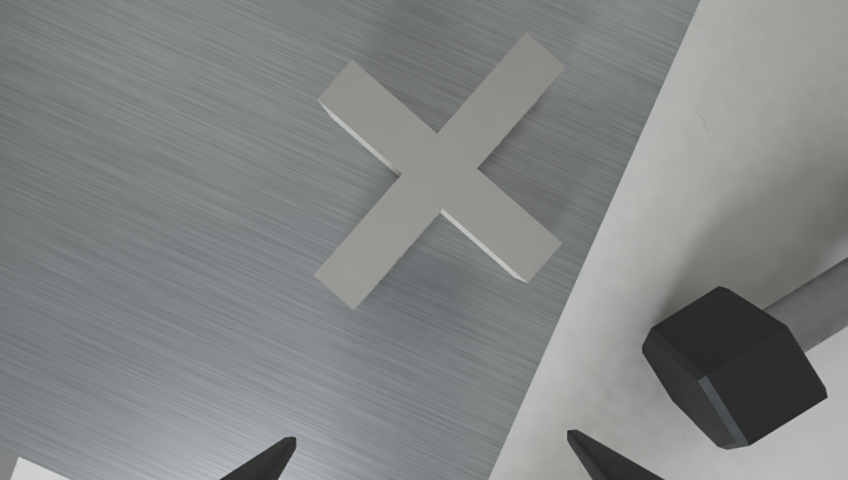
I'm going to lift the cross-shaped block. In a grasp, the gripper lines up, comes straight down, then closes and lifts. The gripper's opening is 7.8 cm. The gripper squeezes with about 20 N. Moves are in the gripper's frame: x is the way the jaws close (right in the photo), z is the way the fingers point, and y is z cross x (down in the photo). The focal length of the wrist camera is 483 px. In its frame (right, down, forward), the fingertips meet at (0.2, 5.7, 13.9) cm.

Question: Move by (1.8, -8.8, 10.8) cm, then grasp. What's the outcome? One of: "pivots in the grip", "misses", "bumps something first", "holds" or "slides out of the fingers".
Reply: holds

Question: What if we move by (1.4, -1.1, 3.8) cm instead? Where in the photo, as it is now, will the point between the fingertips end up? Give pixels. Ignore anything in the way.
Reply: (468, 365)

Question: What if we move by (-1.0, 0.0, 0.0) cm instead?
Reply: (397, 440)
